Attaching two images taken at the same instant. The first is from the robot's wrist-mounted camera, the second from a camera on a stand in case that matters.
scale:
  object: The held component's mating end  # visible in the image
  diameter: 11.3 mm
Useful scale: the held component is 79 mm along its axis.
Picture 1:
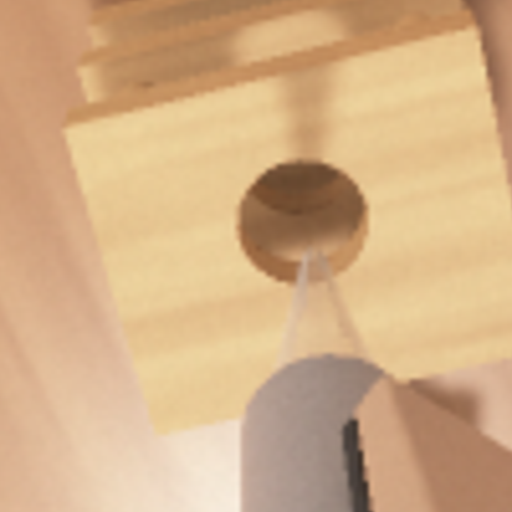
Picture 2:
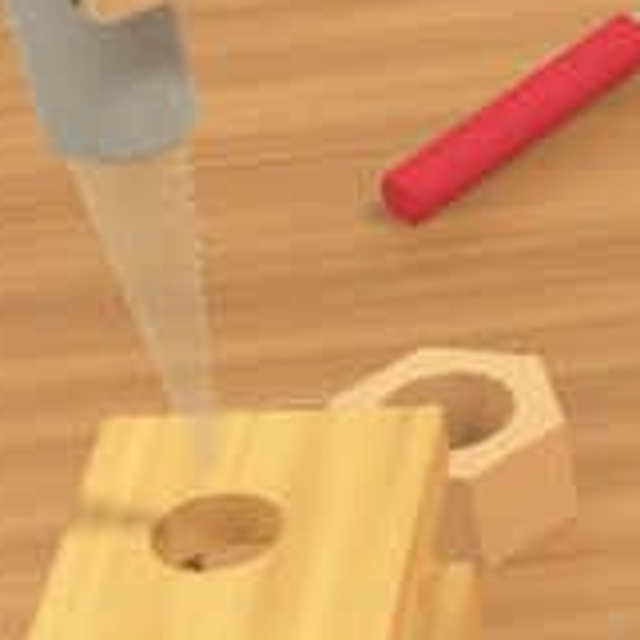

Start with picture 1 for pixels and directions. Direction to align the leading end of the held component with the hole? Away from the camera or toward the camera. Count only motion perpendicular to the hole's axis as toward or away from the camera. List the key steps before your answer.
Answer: Picture 1: leading end at [313, 258], hole at [302, 223]
Picture 2: leading end at [208, 461], hole at [216, 531]
Let g be the gap along the axis, d the offset away from picture 1's camera, and s the offset to the right in picture 1
s ≈ 0.8 mm
In picture 1 it looks 3.5 mm out along the axis: 0.36 g + 0.93 d - 0.01 s = 3.5
In picture 2 it looks 6.9 mm out along the axis: 0.82 g - 0.26 d + 0.51 s = 6.9
Solving: g = 8.1 mm, d = 0.6 mm
So: Toward

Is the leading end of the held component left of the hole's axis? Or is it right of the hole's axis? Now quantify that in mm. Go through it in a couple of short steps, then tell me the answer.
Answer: Leading end at [313, 258], hole at [302, 223]
Gap along the axis ≈ 8.1 mm
Pushed straight in, it lands at [311, 228]
Its miss has a component of 7.9 px right
Scale that way ≈ 9.88 px/mm
Offset = 7.9 / 9.88 = 0.8 mm
So: 0.8 mm right

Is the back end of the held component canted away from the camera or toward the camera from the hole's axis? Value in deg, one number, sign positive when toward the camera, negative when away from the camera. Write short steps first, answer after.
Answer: Leading end at [313, 258]
30 mm back along its center line: [325, 391]
If it were straight, that would be at [325, 391]
The difference has a component of 0.0 px away from the camera
At about 10.64 px/mm, that's 0.0 / 10.64 = 0.0 mm
Its back end leans asin(0.0 / 30) = 0° that way
So: 0

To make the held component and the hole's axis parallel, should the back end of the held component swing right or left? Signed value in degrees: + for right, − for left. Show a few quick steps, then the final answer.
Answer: Leading end at [313, 258]
30 mm back along its center line: [325, 391]
If it were straight, that would be at [325, 391]
The difference has a component of 0.0 px left
At about 11.83 px/mm, that's 0.0 / 11.83 = 0.0 mm
Its back end leans asin(0.0 / 30) = 0° that way
So: 0
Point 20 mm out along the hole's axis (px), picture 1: [309, 300]
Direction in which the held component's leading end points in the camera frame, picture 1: [0.02, -0.47, 0.88]
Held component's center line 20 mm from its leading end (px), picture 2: [164, 289]
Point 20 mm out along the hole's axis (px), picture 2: [173, 364]
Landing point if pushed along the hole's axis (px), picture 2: [225, 527]
